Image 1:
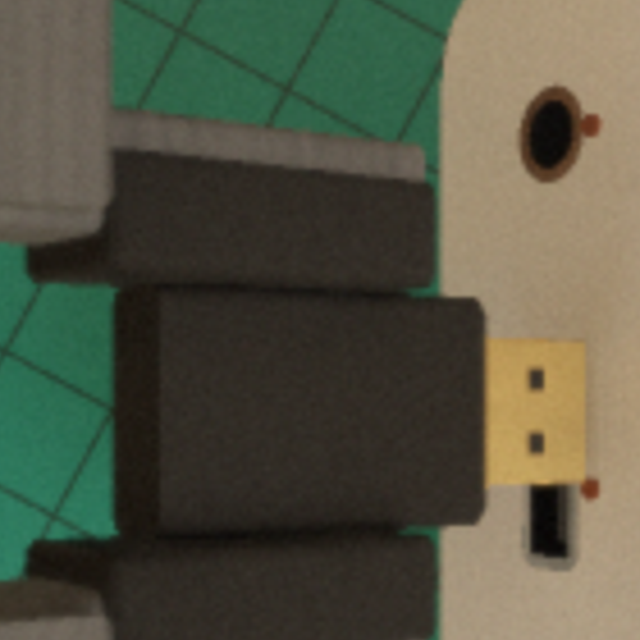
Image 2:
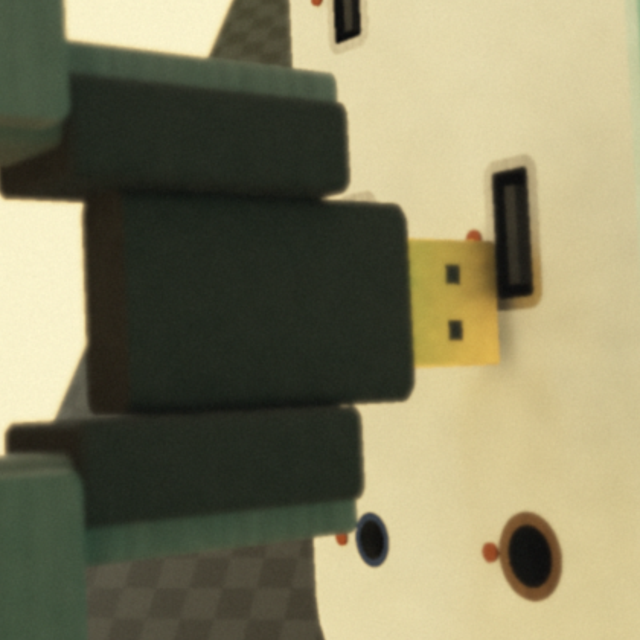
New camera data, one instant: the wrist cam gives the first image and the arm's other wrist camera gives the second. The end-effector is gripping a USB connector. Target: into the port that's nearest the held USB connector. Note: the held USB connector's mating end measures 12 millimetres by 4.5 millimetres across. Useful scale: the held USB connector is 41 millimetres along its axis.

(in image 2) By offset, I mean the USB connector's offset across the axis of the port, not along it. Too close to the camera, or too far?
Too far.
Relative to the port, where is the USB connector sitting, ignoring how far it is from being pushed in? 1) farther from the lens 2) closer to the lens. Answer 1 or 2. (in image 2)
1
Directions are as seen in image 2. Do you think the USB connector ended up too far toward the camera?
No
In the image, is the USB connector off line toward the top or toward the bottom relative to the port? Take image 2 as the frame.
Toward the bottom
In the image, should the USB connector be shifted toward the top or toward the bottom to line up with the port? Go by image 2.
Toward the top
